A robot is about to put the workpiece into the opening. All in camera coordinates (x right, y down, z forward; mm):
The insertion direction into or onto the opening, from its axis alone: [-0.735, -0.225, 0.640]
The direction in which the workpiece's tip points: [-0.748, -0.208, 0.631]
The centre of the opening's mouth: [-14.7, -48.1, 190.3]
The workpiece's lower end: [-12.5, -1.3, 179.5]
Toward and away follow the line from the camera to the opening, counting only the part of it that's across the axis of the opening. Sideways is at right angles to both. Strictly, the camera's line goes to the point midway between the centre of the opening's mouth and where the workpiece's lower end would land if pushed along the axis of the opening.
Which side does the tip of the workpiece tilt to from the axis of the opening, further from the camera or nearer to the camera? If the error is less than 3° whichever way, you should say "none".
none

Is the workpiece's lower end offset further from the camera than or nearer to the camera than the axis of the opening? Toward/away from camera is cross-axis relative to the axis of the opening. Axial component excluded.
nearer

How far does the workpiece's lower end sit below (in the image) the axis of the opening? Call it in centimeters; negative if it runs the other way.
4.4

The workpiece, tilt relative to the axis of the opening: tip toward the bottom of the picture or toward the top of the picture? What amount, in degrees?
1° down
